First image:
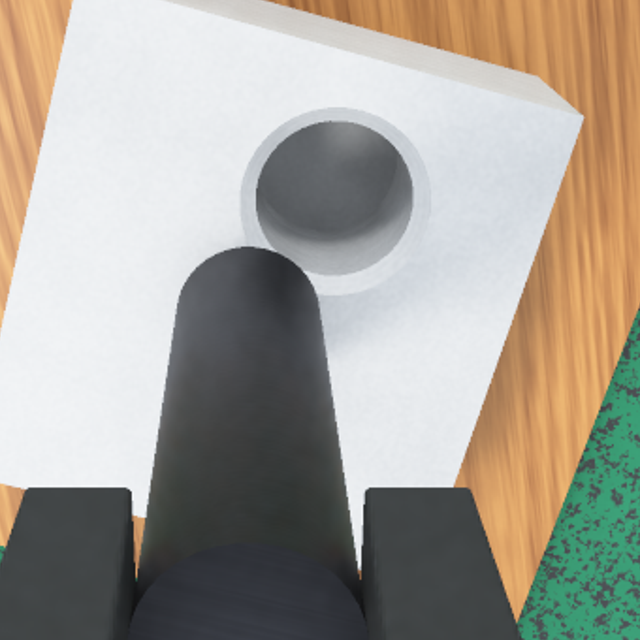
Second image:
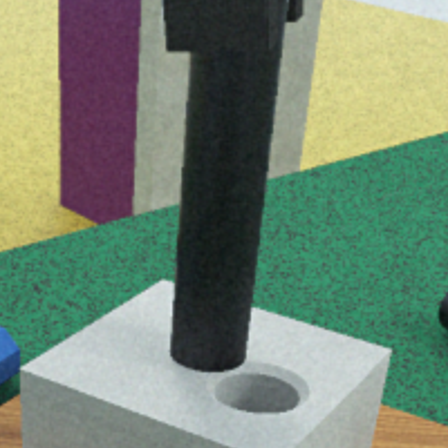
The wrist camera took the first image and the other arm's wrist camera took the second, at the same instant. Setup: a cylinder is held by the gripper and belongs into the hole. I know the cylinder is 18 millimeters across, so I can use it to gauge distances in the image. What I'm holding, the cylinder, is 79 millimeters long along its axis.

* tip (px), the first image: (248, 316)
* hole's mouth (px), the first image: (335, 203)
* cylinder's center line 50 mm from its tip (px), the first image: (248, 486)
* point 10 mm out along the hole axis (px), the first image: (340, 224)
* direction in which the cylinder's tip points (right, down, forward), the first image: [0.00, -0.37, 0.93]
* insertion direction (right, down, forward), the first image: [0.00, -0.37, 0.93]
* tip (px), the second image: (207, 353)
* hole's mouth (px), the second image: (257, 386)
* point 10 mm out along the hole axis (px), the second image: (262, 346)
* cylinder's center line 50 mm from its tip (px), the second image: (228, 136)
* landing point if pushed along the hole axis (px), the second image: (207, 354)
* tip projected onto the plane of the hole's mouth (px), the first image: (248, 316)
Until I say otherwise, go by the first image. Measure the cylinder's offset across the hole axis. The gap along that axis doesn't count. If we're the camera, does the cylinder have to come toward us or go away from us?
toward us
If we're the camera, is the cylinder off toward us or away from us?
away from us
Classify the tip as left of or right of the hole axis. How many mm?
left, 12.0 mm
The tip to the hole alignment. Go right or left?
right
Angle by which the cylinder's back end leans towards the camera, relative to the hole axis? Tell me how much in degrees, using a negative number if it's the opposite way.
0
